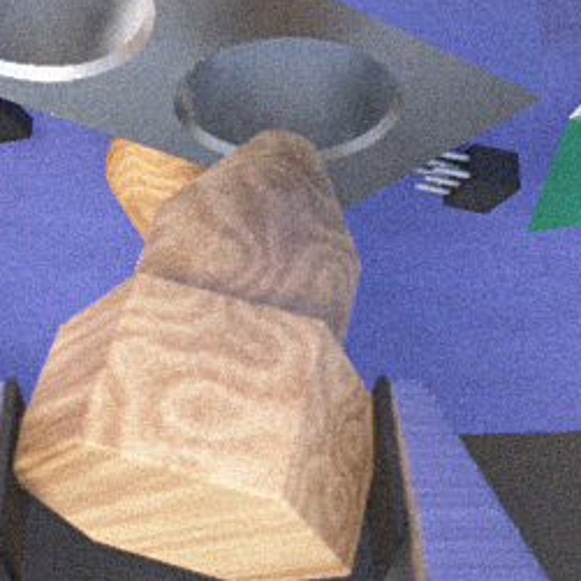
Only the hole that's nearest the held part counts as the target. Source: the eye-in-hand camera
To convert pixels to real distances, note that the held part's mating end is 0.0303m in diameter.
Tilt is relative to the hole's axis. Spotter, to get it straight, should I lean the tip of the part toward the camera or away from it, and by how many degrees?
Toward the camera, 10°
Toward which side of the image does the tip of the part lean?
Right
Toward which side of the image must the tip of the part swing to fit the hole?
Left
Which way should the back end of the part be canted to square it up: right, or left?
It should be canted right.
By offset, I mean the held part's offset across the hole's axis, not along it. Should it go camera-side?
Yes.
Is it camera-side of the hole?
No.
